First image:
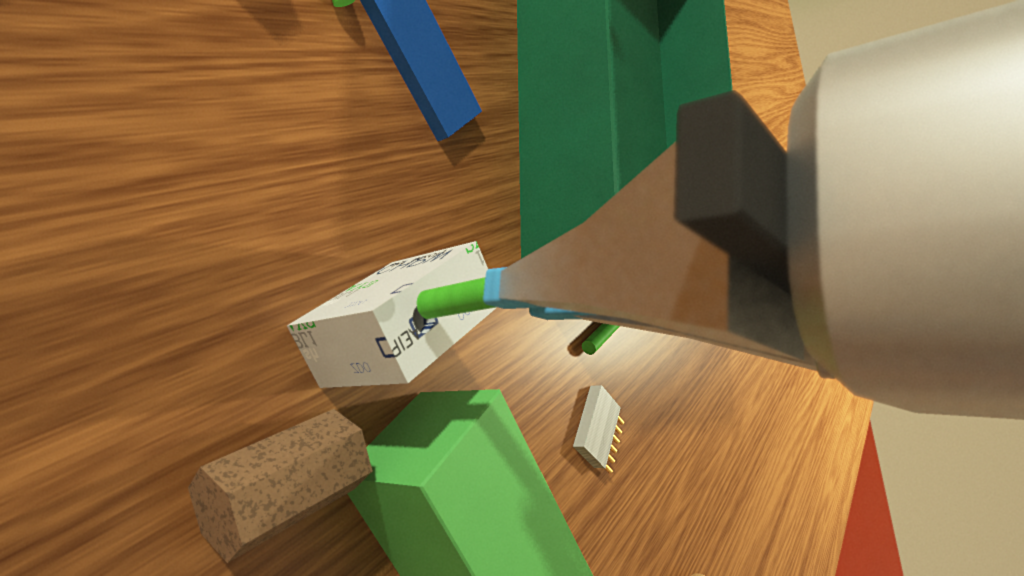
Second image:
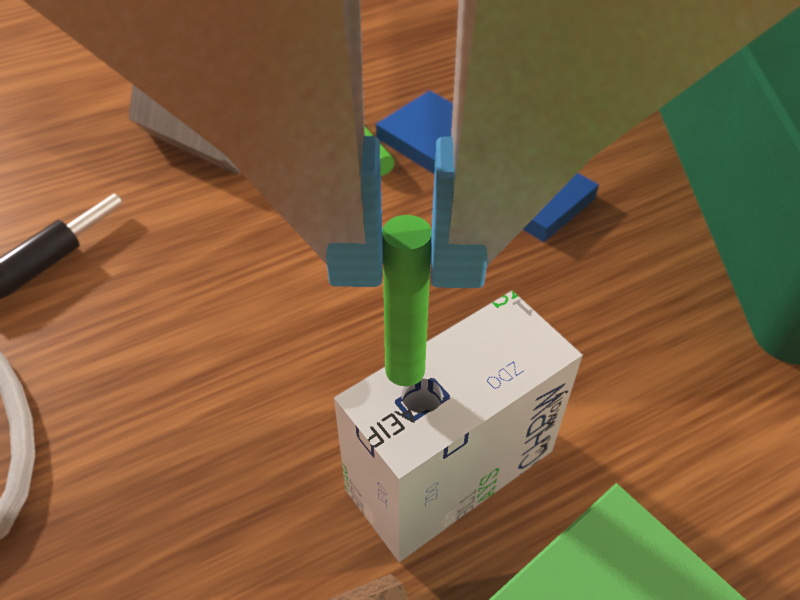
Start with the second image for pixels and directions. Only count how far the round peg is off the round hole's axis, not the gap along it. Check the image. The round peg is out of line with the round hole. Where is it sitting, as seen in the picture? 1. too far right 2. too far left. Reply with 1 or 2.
2

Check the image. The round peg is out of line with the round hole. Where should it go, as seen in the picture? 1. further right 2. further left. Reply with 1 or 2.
1

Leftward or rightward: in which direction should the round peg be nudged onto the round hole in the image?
Rightward

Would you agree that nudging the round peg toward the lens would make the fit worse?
No
